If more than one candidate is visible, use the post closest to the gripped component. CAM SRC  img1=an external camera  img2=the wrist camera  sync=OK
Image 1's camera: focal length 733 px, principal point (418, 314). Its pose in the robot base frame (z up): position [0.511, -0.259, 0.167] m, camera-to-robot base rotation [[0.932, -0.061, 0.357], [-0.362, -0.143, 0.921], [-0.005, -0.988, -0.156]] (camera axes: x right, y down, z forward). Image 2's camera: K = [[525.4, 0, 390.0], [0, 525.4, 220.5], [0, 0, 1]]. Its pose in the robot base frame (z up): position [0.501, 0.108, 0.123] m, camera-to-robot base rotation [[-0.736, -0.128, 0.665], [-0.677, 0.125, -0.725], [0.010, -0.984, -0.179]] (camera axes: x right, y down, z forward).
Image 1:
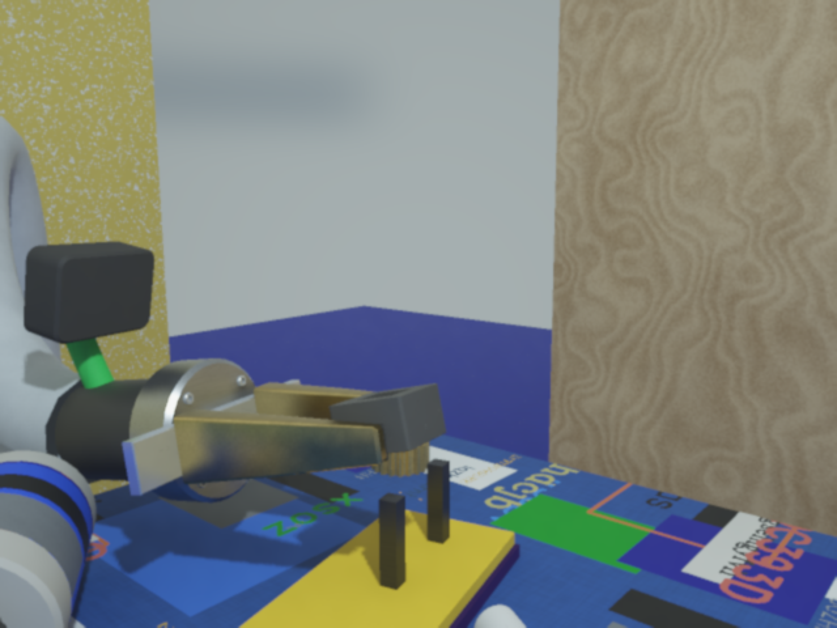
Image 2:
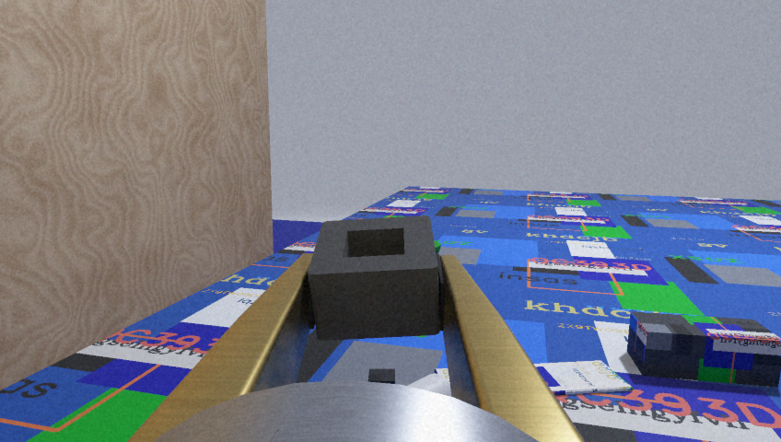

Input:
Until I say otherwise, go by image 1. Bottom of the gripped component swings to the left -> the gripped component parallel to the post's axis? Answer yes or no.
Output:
yes
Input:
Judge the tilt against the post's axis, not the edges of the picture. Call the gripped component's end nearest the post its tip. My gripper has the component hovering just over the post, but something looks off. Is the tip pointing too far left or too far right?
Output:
Too far right.
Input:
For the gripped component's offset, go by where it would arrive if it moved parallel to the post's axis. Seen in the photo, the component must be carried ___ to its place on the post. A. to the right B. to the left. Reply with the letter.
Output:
B
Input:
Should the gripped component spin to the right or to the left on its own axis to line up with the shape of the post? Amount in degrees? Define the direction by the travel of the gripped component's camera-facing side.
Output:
0°
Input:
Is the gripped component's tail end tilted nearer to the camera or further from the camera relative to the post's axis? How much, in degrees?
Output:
further, 10°
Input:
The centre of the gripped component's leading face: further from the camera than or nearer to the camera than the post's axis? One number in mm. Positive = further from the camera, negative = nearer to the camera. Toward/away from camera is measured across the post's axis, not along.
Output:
0
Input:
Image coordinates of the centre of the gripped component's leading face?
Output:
(393, 445)
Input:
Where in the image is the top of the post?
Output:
(391, 497)
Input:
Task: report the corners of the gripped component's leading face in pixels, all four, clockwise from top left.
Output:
(337, 458), (379, 439), (447, 432), (410, 451)
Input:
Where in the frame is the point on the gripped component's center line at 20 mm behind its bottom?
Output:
(384, 395)
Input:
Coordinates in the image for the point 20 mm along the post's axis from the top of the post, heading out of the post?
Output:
(391, 449)
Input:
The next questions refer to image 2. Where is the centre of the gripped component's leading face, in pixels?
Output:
(379, 304)
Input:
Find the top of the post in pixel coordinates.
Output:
(381, 374)
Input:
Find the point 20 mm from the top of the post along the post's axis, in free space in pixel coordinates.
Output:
(382, 310)
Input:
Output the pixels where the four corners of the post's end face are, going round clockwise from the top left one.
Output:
(369, 368), (394, 368), (395, 381), (368, 380)
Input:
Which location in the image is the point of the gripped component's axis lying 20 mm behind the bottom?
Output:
(374, 242)
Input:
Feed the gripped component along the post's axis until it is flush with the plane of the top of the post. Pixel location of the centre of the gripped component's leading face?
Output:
(379, 373)
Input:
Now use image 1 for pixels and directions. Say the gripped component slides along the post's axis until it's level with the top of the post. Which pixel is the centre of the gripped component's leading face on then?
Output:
(394, 497)
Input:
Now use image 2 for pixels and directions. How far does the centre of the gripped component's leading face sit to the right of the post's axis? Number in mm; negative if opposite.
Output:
-1
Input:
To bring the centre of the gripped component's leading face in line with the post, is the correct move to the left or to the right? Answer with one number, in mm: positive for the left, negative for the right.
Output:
-1
